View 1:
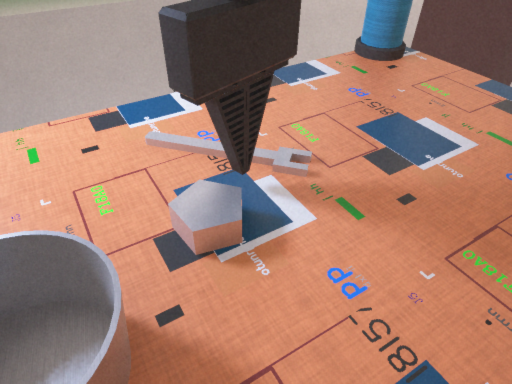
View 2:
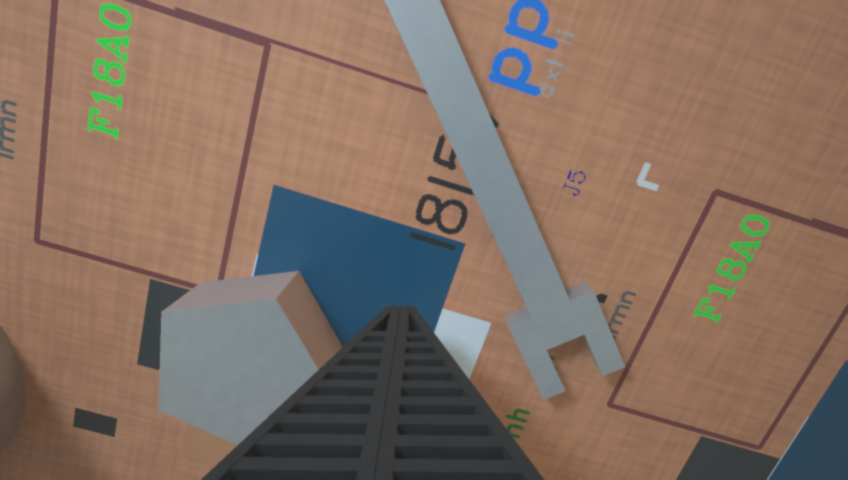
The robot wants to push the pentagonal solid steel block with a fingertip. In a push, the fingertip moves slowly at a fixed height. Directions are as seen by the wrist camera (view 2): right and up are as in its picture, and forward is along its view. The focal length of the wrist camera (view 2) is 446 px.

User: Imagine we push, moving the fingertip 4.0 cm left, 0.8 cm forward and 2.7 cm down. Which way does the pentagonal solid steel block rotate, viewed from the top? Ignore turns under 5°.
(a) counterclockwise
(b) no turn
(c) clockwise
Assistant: c

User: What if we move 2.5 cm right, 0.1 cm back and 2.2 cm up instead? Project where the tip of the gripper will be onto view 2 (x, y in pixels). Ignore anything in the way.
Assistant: (468, 263)

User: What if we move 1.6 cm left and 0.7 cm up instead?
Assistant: (358, 305)

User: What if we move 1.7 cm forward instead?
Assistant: (403, 315)
